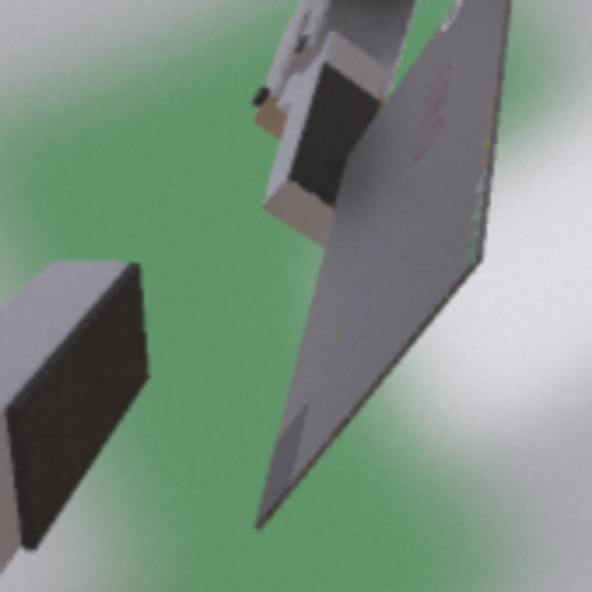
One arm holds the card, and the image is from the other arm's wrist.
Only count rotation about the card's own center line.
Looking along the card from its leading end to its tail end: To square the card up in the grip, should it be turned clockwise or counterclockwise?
Clockwise
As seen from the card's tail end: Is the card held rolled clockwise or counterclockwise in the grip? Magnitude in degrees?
6.8 degrees clockwise
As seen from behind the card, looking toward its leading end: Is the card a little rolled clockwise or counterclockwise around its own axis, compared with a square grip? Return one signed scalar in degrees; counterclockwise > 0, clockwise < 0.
-6.8
